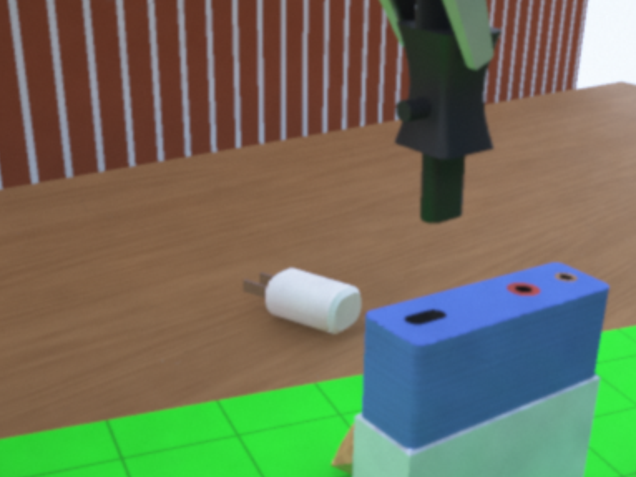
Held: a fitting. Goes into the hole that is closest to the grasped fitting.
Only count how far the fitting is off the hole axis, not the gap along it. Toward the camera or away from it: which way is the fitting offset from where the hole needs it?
Toward
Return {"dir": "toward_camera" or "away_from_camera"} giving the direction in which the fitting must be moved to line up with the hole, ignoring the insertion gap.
{"dir": "away_from_camera"}
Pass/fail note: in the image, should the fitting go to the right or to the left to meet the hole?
To the left
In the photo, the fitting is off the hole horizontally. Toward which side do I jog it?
The left side
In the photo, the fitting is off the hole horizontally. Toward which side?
The right side
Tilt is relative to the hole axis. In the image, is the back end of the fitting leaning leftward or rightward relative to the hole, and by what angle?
Leftward, 2°
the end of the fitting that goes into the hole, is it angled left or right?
right
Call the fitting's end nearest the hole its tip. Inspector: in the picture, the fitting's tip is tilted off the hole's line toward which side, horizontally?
Right
